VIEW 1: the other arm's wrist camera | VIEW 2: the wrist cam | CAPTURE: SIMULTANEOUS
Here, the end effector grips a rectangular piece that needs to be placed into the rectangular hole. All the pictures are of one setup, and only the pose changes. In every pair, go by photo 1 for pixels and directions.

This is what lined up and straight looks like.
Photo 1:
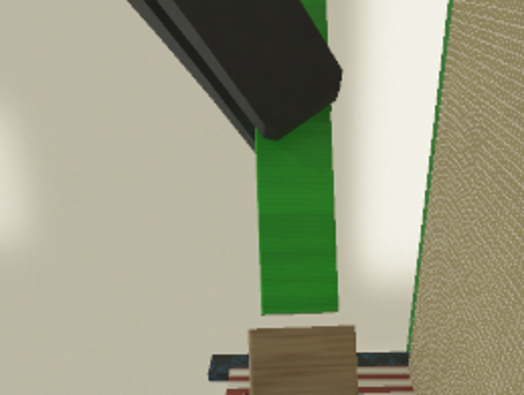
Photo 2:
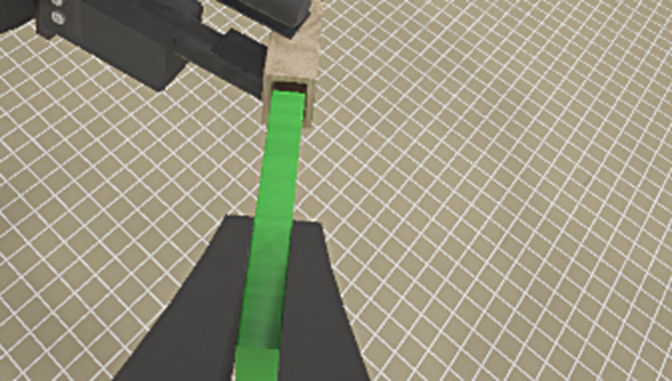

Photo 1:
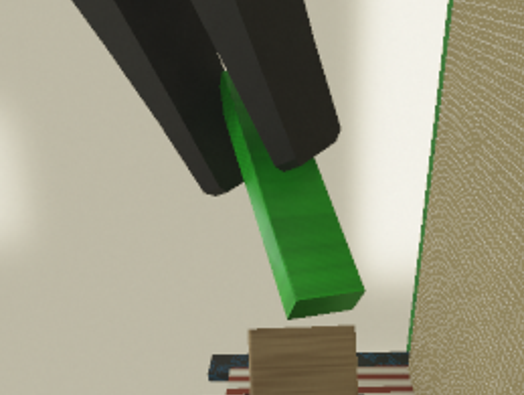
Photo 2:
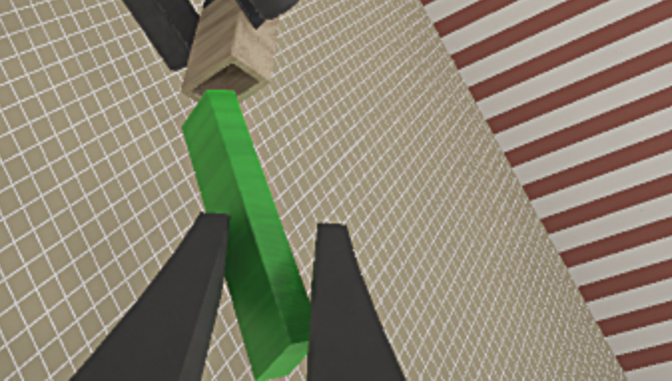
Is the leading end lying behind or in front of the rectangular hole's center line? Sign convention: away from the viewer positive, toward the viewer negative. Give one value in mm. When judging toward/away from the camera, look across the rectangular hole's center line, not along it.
0.5

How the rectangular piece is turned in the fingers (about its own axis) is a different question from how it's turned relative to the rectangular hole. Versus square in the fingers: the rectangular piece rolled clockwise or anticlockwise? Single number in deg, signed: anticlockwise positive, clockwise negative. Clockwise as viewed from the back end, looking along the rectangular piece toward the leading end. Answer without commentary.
-28

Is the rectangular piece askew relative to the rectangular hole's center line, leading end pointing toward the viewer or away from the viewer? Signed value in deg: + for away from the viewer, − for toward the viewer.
-21

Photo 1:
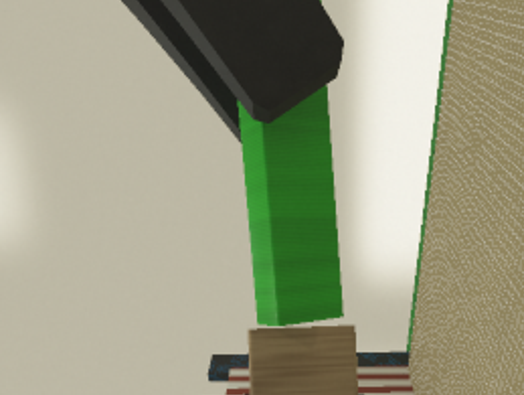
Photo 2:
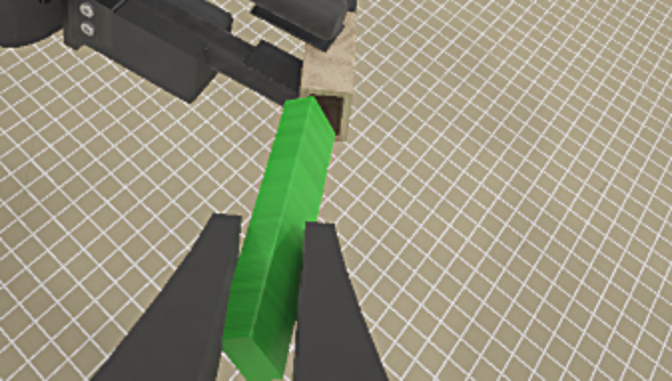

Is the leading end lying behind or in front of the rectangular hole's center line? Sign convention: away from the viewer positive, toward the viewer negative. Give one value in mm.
-3.2

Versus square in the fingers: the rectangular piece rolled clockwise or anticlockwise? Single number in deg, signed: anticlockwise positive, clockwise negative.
29

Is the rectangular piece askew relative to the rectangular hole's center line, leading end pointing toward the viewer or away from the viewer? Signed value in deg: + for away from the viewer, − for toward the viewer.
7

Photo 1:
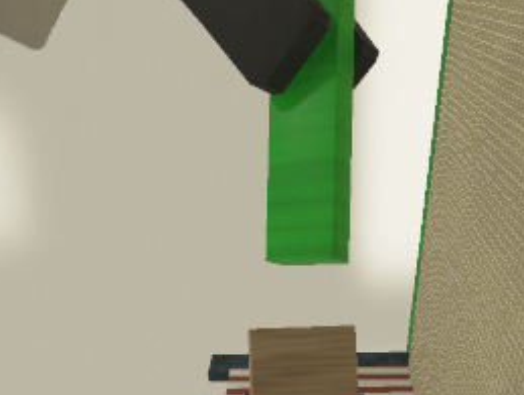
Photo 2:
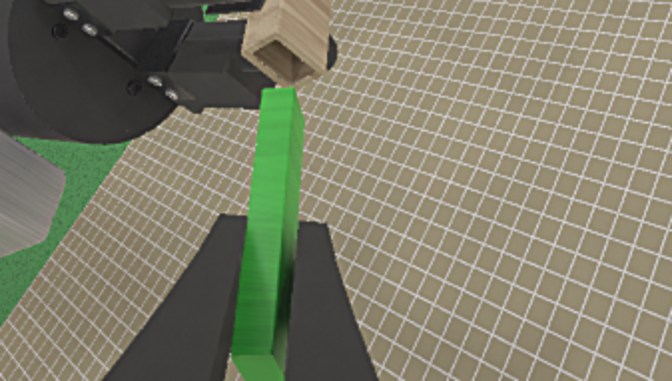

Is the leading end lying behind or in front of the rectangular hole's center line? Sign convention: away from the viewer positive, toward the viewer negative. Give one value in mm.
0.2

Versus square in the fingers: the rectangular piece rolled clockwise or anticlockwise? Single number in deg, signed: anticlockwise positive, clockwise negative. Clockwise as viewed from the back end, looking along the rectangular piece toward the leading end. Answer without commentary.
14

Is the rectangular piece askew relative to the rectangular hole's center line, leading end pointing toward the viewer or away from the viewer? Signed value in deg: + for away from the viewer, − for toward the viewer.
1

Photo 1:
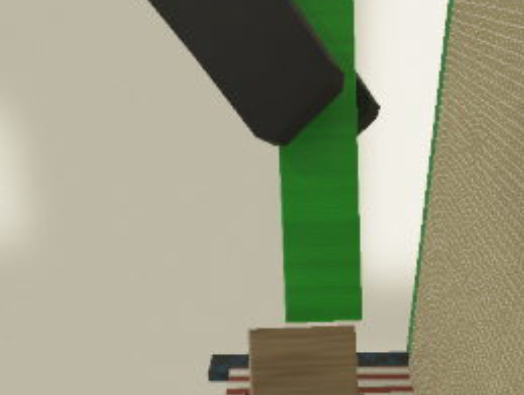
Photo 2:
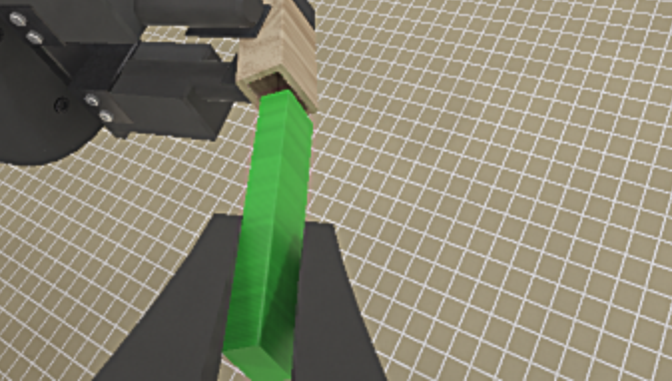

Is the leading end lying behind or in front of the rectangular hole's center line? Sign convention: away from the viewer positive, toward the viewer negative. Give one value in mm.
0.7

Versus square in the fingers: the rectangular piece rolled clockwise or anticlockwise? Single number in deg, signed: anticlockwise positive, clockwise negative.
29

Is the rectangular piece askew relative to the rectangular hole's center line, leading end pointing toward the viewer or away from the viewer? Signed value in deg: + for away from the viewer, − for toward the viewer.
6

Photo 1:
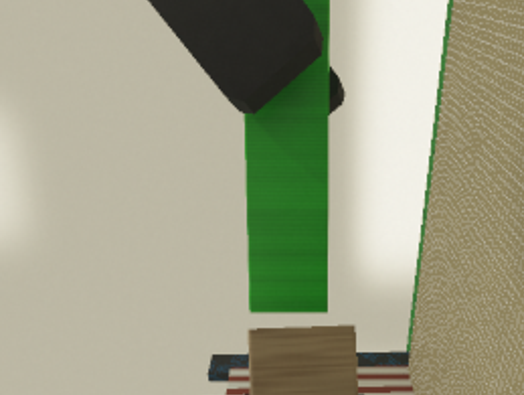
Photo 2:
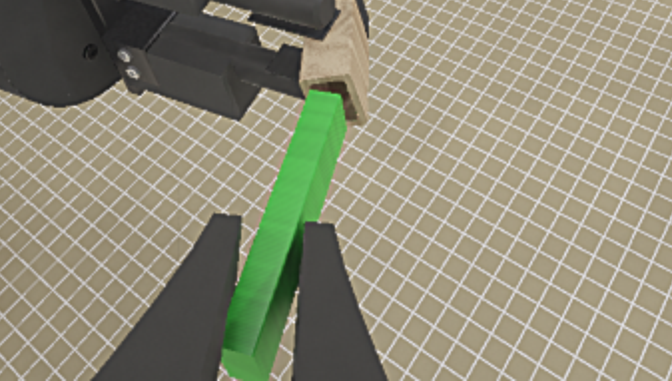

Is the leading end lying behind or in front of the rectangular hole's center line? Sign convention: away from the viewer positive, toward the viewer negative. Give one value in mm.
-0.9

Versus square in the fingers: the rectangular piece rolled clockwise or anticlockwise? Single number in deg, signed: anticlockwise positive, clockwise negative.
12

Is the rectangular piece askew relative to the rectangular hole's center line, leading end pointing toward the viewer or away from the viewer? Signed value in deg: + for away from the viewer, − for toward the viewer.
14
